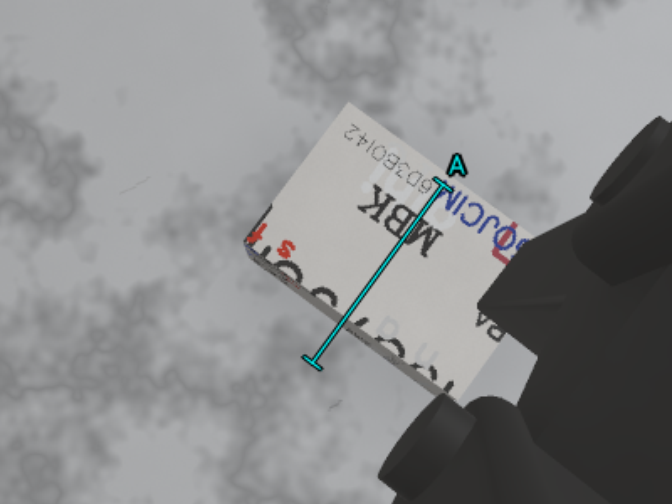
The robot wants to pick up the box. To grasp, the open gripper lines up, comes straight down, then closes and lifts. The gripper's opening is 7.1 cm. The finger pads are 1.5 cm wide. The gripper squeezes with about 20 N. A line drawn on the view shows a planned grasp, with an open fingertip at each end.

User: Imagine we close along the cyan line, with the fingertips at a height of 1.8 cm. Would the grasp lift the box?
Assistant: Yes
